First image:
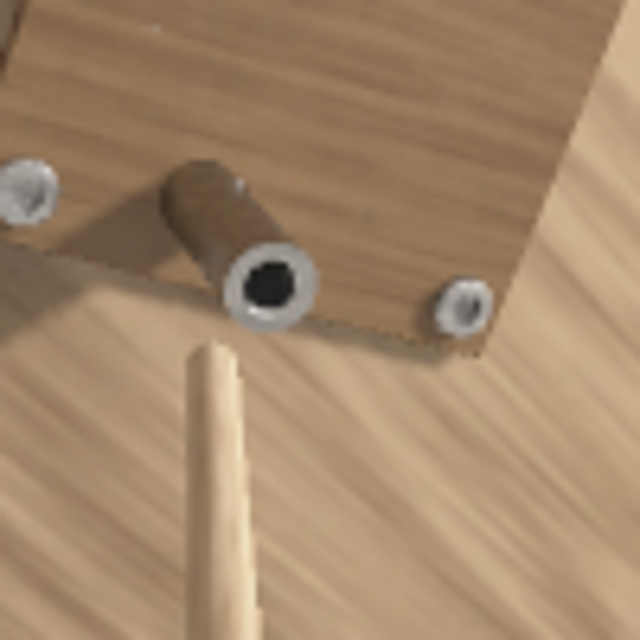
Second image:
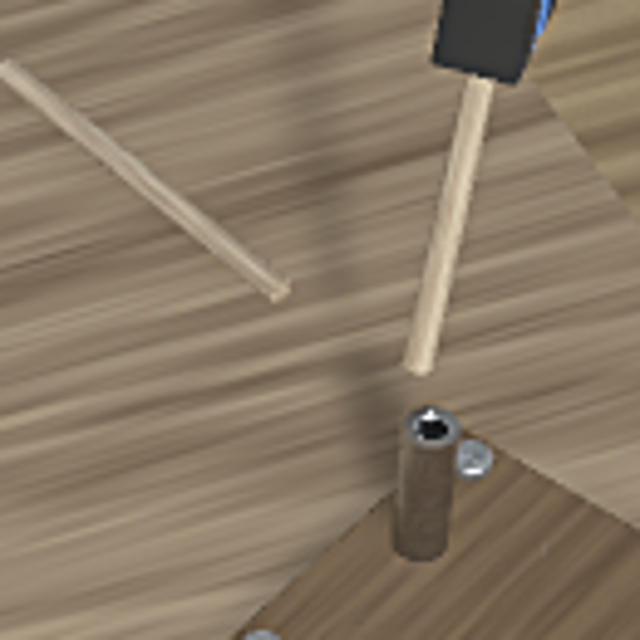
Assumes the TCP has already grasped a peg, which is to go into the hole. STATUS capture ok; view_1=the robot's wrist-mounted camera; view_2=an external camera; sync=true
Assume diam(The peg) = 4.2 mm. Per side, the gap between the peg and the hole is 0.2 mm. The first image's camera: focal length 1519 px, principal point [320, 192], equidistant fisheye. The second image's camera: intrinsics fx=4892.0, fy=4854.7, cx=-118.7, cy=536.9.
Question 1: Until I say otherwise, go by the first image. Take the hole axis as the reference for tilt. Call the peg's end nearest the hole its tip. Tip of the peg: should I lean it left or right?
Left.
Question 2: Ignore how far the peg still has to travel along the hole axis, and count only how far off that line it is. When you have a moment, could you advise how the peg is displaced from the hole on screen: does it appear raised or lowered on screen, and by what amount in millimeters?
Lowered, 4 mm
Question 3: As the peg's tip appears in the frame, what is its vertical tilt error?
Tip tilted down
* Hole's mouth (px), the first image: [271, 288]
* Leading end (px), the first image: [211, 367]
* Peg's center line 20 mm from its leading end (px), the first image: [216, 479]
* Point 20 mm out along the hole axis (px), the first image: [353, 389]
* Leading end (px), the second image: [416, 365]
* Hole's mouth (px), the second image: [431, 426]
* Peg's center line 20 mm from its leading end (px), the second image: [443, 244]
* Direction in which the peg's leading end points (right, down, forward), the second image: [-0.12, 0.82, 0.56]
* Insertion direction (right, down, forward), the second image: [0.01, 0.68, 0.73]
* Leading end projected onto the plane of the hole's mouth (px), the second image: [414, 388]
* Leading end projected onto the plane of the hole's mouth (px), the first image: [197, 344]
